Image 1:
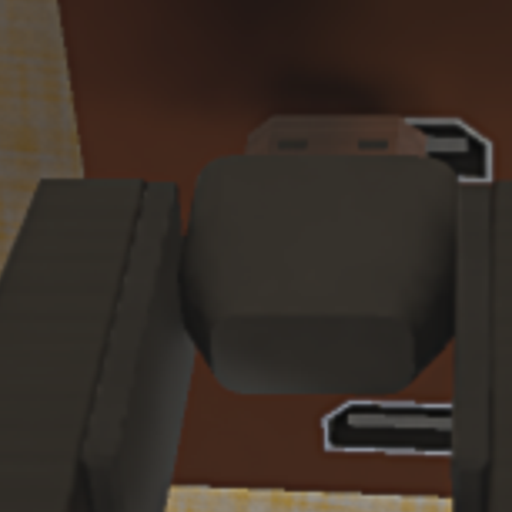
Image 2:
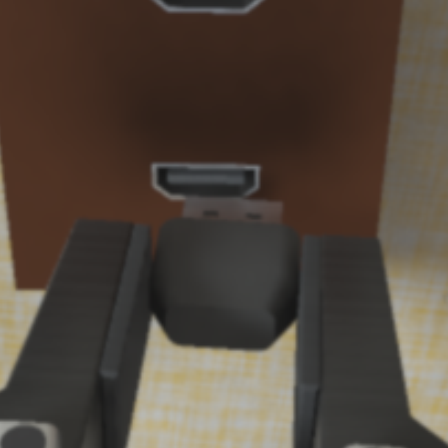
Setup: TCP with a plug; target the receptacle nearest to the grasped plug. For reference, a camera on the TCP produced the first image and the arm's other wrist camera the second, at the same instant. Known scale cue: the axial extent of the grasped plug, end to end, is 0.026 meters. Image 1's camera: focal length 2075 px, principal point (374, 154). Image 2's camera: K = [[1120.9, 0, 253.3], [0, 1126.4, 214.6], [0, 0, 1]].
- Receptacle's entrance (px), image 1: (395, 148)
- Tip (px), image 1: (337, 138)
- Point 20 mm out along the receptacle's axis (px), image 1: (367, 306)
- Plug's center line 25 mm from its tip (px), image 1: (313, 343)
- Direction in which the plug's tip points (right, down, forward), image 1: [0.05, -0.57, 0.82]
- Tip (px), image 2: (233, 211)
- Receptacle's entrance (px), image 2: (205, 182)
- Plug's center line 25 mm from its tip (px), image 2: (220, 322)
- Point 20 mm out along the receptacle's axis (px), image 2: (201, 264)
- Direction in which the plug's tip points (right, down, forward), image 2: [0.05, -0.57, 0.82]
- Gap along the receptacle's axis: 3.0 mm
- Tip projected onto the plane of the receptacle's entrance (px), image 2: (233, 199)
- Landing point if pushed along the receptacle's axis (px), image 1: (342, 117)
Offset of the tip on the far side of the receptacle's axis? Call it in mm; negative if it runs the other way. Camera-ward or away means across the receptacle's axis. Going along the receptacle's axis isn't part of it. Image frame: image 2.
2.9
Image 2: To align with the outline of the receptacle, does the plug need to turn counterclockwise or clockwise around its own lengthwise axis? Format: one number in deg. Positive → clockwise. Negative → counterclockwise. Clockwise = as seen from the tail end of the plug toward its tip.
-1
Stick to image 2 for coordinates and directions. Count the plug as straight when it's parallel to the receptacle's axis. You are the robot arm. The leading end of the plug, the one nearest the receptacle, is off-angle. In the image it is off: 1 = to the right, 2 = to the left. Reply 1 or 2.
1
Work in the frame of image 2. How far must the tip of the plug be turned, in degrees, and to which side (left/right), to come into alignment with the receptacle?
3 degrees, left
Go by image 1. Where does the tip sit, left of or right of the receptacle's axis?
Left
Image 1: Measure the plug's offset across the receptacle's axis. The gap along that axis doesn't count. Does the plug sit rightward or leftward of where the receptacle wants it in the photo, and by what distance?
Leftward, 4.7 mm
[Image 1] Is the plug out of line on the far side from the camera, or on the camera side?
On the camera side, 2.0 mm.
